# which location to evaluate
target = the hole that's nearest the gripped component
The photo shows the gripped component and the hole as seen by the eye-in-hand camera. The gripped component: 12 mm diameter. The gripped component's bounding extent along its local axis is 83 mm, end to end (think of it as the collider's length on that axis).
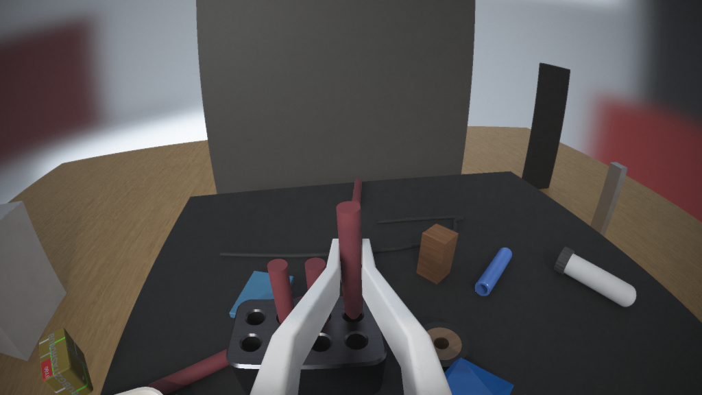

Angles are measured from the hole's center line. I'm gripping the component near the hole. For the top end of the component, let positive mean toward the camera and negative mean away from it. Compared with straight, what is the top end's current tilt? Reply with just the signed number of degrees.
2
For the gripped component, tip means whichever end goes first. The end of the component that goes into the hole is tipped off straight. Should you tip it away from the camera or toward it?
toward
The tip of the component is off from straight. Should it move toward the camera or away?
toward
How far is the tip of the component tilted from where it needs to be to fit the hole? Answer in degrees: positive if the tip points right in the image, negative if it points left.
+2°
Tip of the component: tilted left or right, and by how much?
Right by 2°
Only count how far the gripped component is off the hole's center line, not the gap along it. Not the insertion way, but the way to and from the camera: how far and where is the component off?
2 mm too close to the camera
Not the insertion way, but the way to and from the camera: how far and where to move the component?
2 mm farther from the camera
